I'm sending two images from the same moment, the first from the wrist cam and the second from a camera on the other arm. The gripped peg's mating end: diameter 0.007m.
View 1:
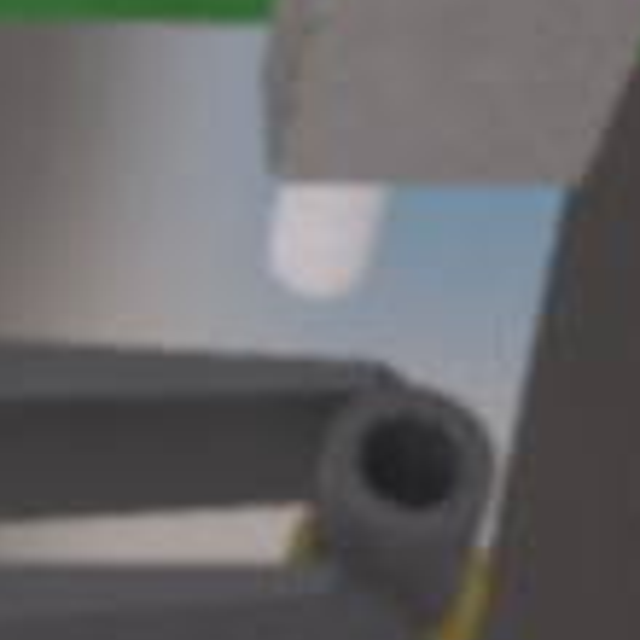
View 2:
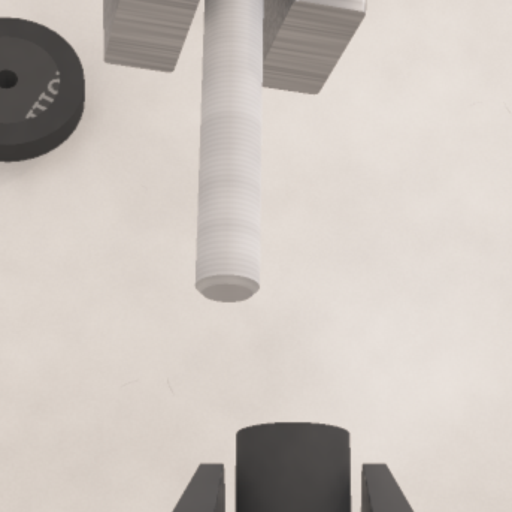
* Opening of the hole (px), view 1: (411, 460)
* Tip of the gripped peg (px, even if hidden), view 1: (316, 260)
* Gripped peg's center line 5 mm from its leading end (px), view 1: (325, 224)
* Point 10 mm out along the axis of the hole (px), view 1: (427, 396)
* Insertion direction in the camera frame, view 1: [0.04, 0.56, 0.83]
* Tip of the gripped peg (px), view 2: (227, 293)
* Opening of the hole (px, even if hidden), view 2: (293, 434)
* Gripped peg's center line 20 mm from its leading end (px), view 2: (231, 129)
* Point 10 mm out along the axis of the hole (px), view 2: (293, 348)
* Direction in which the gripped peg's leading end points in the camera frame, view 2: [0.00, 0.93, -0.36]
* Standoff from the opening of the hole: 0.0134 m
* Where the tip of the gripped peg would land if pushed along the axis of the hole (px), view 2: (225, 414)
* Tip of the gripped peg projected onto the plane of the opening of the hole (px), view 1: (301, 350)
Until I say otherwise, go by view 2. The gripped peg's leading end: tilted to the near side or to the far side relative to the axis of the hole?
Near side
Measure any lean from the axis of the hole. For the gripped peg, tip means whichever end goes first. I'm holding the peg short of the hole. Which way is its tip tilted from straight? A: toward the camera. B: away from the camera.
A
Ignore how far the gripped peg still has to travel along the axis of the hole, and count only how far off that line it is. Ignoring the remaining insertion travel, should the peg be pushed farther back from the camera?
Yes.
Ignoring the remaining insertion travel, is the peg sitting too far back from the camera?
No.
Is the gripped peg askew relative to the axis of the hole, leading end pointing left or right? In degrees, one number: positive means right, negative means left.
-0.1
